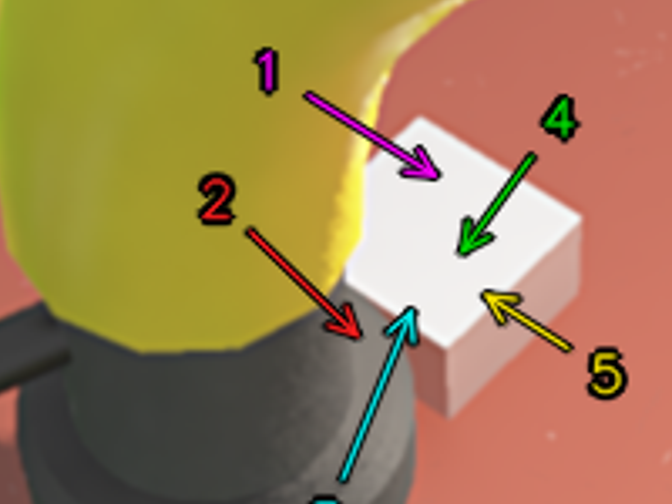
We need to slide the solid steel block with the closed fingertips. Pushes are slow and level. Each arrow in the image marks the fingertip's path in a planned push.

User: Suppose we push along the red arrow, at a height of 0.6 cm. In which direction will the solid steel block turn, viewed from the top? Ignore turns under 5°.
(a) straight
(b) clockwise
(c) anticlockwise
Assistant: c
